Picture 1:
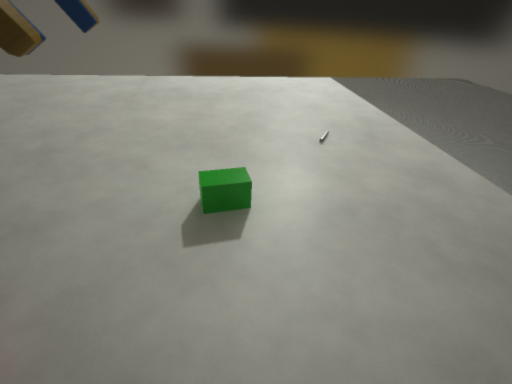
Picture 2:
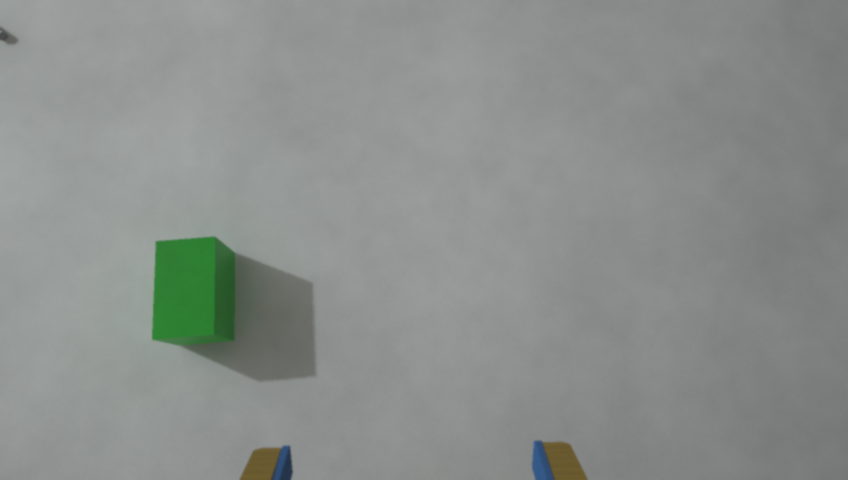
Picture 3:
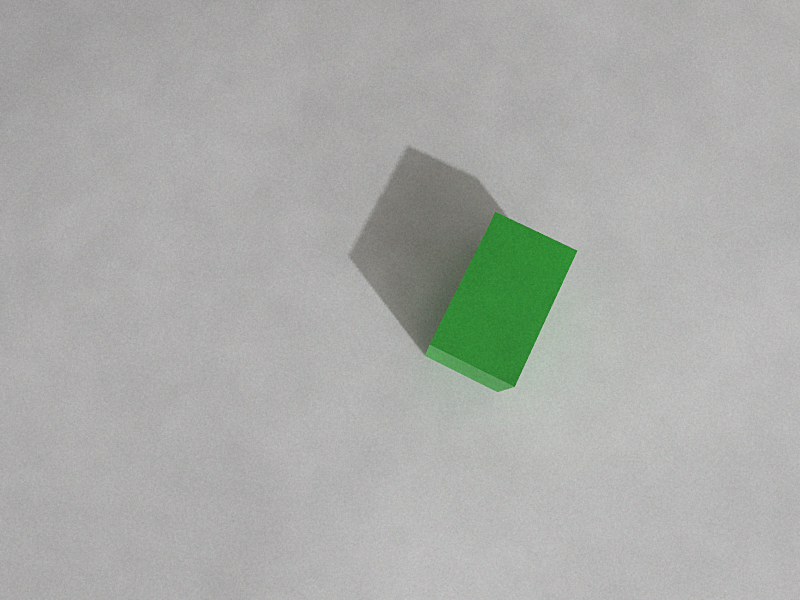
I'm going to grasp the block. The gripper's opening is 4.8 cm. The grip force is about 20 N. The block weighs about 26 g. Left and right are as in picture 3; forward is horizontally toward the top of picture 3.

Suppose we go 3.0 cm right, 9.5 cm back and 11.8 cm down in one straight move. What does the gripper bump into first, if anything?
The block
